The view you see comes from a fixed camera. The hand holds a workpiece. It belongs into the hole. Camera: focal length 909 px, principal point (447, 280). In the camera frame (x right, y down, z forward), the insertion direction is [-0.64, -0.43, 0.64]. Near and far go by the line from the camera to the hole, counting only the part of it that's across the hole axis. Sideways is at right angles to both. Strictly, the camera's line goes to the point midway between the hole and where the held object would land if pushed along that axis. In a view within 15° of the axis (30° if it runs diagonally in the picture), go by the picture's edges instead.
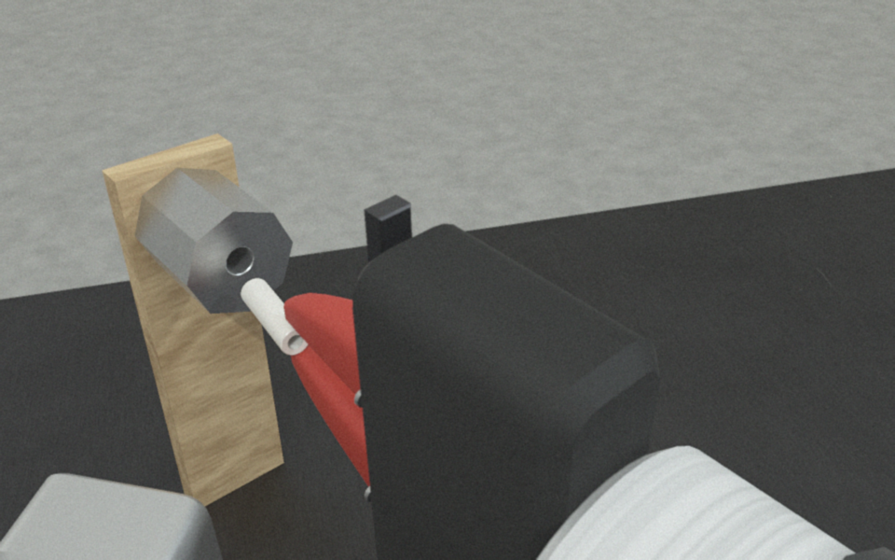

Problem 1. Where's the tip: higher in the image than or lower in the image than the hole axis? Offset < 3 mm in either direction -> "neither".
Lower
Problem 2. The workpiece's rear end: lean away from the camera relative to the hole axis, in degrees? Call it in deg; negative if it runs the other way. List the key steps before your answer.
Tip at (254, 291)
30 mm back along its center line: (294, 340)
If it were straight, that would be at (307, 337)
The difference has a component of 6.9 px nearer to the camera
At about 2.47 px/mm, that's 6.9 / 2.47 = 2.8 mm
Its rear end leans asin(2.8 / 30) = 5° that way, so its tip points further from the camera
=> -5
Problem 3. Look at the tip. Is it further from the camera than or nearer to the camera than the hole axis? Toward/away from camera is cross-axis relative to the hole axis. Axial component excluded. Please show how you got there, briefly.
Tip at (254, 291), hole at (239, 261)
Gap along the axis ≈ 7.9 mm
Pushed straight in, it lands at (241, 280)
Its miss has a component of 14.2 px further from the camera
Scale that way ≈ 2.51 px/mm
Offset = 14.2 / 2.51 = 5.7 mm
=> Further
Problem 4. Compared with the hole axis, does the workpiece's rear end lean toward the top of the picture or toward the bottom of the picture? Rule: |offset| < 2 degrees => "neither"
Down
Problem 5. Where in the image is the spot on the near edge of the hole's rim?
(230, 253)
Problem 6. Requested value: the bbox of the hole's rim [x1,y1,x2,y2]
[226, 247, 253, 274]
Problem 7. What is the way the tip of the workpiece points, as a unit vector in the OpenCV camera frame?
[-0.53, -0.46, 0.72]
